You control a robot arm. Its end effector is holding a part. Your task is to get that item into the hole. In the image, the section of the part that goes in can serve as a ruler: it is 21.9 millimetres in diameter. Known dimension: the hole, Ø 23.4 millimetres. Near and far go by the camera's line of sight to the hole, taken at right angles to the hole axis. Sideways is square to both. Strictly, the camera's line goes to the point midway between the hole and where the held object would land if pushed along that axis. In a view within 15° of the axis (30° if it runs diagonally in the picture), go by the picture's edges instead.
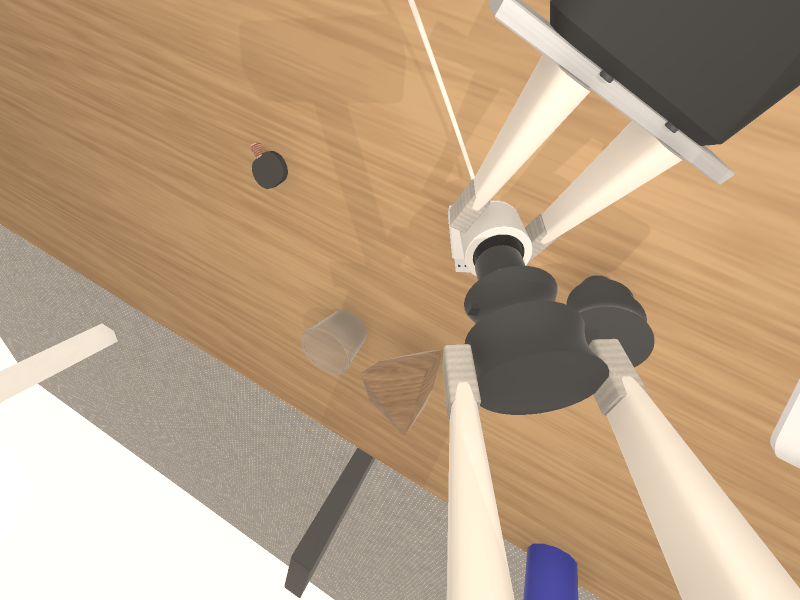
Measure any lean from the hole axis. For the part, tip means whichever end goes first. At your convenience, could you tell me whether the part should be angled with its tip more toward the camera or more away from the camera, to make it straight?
Away

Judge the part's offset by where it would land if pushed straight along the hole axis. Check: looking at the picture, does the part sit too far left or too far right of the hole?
Too far left

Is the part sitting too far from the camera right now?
No

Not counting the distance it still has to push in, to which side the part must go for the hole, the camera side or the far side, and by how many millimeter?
To the far side, 3.5 mm.
